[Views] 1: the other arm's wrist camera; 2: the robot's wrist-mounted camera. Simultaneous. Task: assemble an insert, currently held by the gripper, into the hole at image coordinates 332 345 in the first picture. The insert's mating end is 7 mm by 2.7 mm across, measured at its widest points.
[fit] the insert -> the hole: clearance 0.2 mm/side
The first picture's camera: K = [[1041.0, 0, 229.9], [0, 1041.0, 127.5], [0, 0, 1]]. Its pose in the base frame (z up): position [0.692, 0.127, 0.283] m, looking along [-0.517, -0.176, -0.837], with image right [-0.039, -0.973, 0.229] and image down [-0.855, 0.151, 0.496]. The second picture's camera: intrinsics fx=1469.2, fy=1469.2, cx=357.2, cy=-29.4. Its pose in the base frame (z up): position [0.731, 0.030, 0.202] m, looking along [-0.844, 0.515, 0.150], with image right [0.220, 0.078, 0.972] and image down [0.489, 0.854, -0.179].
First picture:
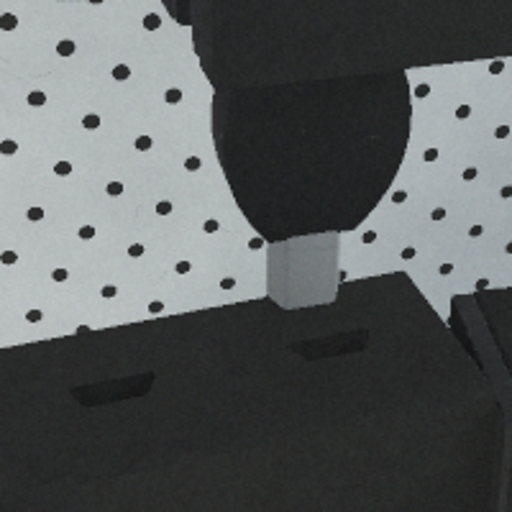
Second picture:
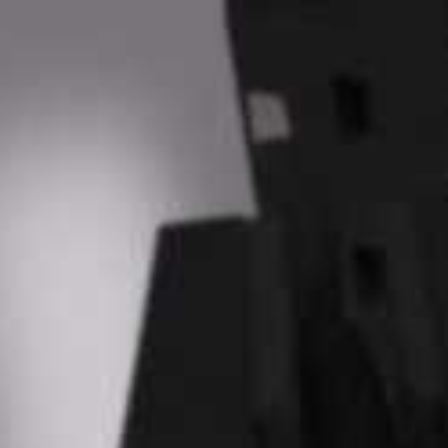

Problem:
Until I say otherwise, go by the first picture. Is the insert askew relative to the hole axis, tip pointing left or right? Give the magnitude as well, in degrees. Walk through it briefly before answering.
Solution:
Tip at (306, 297)
20 mm back along its center line: (310, 109)
If it were straight, that would be at (296, 99)
The difference has a component of 13.7 px right
At about 11.85 px/mm, that's 13.7 / 11.85 = 1.2 mm
Its rear end leans asin(1.2 / 20) = 3° that way, so its tip points left
=> left, 3 deg

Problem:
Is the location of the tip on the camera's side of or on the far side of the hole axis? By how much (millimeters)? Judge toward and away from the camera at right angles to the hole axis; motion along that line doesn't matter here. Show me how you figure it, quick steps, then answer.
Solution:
The first picture: tip at (306, 297), hole at (332, 345)
The second picture: tip at (267, 122), hole at (352, 108)
Let g be the gap along the axis, d the offset away from the first picture's camera, and s the offset to the right in the first picture
s ≈ -2.2 mm
In the first picture it looks 4.4 mm out along the axis: 0.81 g + 0.59 d + 0.01 s = 4.4
In the second picture it looks -7.4 mm across the axis (right is positive): -0.95 d + 0.31 s = -7.4
Solving: g = 0.3 mm, d = 7.1 mm
=> far side, 7.1 mm

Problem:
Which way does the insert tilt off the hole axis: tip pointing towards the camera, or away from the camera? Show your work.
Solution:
Tip at (306, 297)
20 mm back along its center line: (310, 109)
If it were straight, that would be at (296, 99)
The difference has a component of 9.2 px towards the camera
At about 4.58 px/mm, that's 9.2 / 4.58 = 2.0 mm
Its rear end leans asin(2.0 / 20) = 6° that way, so its tip points away from the camera
=> away

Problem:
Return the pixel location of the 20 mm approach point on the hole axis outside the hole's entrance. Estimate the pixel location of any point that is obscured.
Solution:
(325, 136)

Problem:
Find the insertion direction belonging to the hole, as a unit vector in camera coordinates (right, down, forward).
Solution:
[0.07, 0.91, 0.40]

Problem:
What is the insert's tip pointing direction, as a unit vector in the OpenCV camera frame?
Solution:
[0.02, 0.87, 0.50]

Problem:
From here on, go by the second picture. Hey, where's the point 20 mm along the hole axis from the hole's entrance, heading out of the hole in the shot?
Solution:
(376, 265)

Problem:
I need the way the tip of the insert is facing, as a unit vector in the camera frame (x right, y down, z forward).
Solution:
[-0.20, -0.47, 0.86]

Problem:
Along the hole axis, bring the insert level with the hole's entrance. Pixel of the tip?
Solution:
(267, 119)

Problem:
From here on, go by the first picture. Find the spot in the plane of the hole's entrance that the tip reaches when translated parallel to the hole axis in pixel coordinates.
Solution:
(306, 300)

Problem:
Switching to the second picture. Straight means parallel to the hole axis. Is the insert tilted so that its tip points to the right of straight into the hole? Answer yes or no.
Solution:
no

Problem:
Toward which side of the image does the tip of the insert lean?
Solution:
Left

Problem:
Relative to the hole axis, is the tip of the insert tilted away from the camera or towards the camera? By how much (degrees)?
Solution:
away, 2 deg

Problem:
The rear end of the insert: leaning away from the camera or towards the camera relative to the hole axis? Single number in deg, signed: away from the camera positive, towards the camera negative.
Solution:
-2
